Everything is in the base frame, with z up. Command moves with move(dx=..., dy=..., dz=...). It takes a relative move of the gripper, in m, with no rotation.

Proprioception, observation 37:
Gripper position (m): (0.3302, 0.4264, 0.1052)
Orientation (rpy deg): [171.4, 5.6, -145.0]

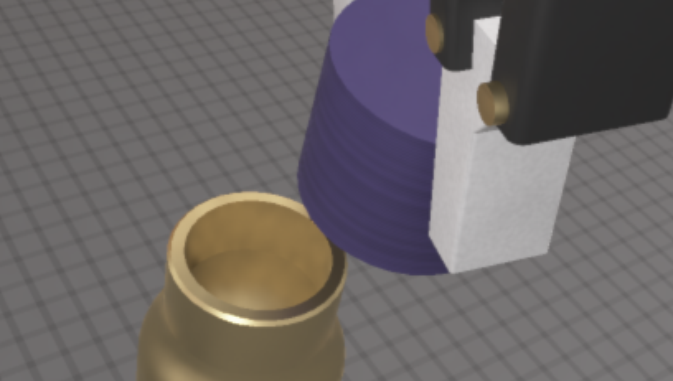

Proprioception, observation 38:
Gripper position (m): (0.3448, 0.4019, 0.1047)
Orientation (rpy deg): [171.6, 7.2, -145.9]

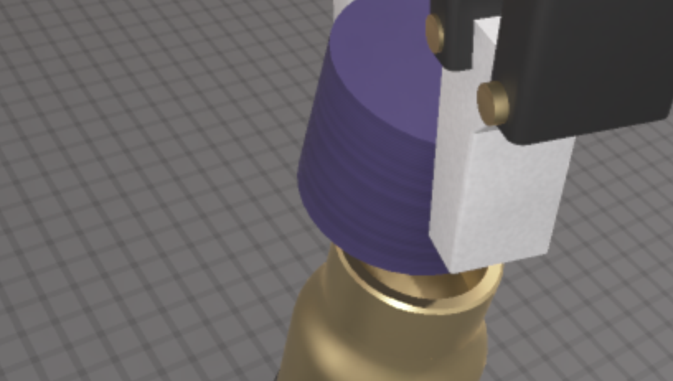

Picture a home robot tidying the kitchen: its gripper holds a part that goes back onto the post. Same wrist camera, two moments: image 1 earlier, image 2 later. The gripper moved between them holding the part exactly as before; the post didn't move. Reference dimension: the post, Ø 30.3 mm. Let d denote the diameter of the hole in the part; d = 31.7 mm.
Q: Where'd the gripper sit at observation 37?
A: (0.3302, 0.4264, 0.1052)
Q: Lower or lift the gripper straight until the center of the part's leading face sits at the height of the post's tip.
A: move(dx=0.0000, dy=0.0000, dz=-0.0096)
